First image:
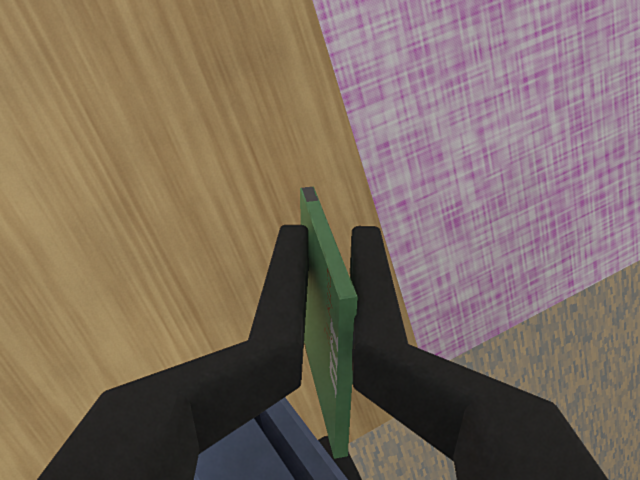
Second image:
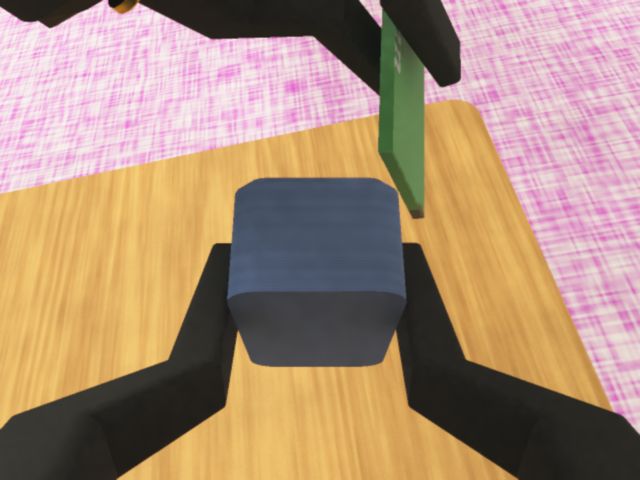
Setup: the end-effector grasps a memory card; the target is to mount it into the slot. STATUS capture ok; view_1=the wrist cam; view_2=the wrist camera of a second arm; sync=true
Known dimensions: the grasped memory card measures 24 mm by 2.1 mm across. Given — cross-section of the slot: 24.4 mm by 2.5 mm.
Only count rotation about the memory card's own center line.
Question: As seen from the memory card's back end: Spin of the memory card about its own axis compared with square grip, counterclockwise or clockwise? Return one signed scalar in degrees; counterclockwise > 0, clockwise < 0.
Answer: 14
